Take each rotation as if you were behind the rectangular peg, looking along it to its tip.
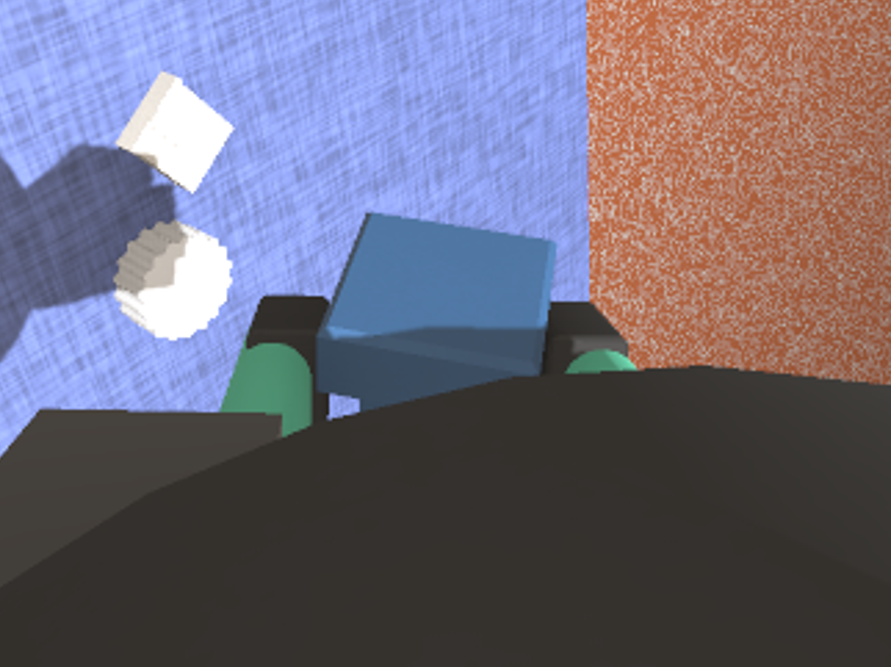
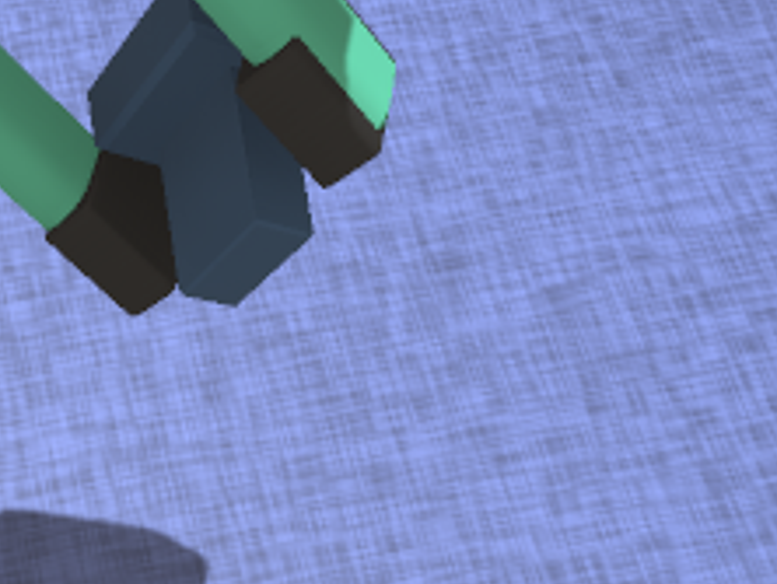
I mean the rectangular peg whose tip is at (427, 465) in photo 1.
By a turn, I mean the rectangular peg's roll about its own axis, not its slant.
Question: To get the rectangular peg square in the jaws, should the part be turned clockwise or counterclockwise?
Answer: Counterclockwise
